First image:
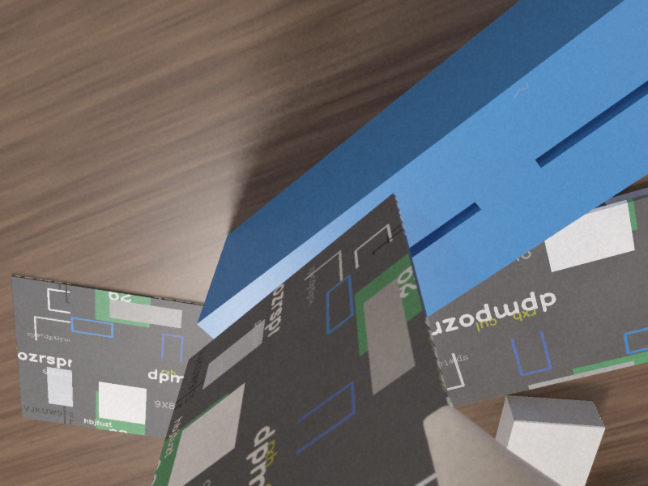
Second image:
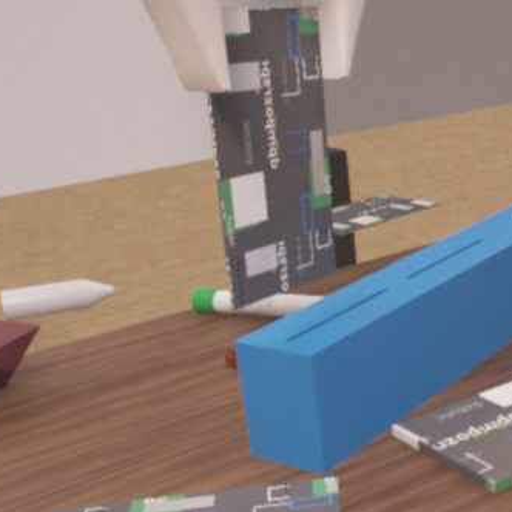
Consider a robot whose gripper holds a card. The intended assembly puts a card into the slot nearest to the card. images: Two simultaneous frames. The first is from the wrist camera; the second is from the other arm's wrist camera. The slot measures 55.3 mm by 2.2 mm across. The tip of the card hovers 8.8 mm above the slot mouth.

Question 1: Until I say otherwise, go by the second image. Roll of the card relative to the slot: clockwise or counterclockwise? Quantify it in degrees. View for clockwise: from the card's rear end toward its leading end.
1° counterclockwise
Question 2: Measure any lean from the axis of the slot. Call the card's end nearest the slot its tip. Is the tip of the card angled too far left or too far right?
Too far left
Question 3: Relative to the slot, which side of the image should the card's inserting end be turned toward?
Right
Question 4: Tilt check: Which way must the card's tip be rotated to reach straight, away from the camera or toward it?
The tip must be rotated 3° away from the camera.
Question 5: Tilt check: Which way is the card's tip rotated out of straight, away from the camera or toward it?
The tip is rotated 3° toward the camera.
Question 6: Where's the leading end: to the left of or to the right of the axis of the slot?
Left
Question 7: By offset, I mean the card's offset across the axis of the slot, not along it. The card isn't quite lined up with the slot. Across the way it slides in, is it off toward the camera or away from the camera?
away
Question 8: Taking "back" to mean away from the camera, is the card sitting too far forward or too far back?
too far back
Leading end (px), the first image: (286, 282)
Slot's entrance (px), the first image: (366, 283)
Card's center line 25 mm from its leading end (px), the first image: (278, 361)
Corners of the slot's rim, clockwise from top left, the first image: (267, 347), (474, 202), (480, 210), (274, 353)
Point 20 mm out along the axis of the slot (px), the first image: (369, 343)
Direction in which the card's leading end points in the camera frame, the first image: [0.00, -0.45, 0.89]
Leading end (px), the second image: (287, 290)
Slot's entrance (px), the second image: (340, 313)
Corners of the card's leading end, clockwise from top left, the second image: (234, 309), (331, 272), (334, 272), (236, 310)
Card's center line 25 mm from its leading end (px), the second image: (280, 213)
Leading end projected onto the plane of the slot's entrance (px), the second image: (290, 315)
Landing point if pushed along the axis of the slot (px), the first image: (289, 259)
